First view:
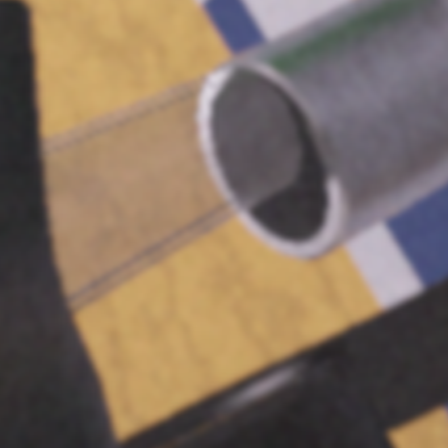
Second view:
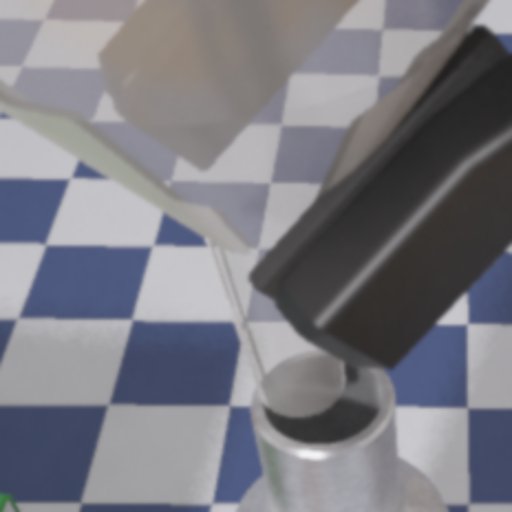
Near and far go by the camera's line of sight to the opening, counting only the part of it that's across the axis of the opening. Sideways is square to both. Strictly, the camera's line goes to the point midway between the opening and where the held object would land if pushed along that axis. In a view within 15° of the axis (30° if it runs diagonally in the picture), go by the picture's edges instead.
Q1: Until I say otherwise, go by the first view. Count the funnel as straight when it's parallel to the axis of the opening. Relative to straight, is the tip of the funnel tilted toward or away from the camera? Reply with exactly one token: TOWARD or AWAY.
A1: TOWARD
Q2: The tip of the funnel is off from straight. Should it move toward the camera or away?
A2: away
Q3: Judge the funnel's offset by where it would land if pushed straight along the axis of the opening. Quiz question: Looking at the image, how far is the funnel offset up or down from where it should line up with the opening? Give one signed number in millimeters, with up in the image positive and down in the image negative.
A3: +2.6 mm
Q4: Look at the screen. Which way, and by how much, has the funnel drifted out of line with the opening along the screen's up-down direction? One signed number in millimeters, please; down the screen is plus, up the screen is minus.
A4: -2.6 mm
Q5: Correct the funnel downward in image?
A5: Yes
